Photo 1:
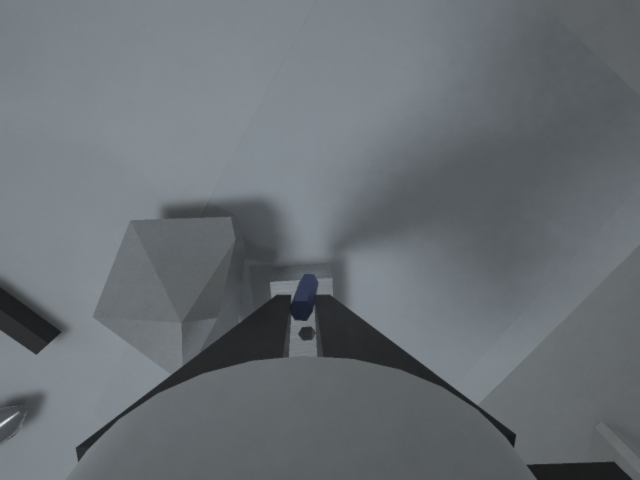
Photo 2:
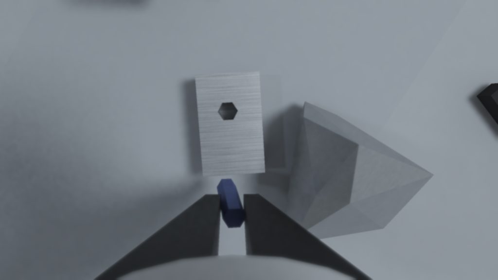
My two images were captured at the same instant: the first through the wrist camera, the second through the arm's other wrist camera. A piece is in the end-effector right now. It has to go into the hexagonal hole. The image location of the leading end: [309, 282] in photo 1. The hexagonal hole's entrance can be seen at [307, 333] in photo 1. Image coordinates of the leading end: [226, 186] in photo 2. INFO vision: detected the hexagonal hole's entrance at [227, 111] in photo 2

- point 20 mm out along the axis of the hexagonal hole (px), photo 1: [307, 356]
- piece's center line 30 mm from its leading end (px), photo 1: [302, 305]
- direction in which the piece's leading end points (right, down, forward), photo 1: [0.06, -0.21, 0.98]
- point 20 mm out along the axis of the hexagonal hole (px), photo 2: [226, 112]
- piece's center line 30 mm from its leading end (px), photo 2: [233, 212]
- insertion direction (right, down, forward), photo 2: [-0.04, -0.11, 0.99]
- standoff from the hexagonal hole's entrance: 10.6 mm
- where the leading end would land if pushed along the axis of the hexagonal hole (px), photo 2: [226, 181]
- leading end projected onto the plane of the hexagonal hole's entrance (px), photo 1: [308, 273]

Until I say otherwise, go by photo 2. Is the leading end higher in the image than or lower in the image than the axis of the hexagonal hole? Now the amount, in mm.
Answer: lower, 38.1 mm

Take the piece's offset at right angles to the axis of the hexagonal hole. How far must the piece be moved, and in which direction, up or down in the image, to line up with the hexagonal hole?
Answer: 38.1 mm up

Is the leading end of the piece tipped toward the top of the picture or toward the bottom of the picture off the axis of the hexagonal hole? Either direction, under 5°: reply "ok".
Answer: up

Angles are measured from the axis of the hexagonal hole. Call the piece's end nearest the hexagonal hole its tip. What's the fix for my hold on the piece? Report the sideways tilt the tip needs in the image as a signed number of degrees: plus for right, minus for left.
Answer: 6.8°

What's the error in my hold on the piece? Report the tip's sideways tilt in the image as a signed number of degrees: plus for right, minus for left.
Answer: -6.8°

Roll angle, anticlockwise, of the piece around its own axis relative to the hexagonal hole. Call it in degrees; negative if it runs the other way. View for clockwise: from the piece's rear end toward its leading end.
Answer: -3.9

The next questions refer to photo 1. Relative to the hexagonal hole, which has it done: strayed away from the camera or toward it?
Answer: toward
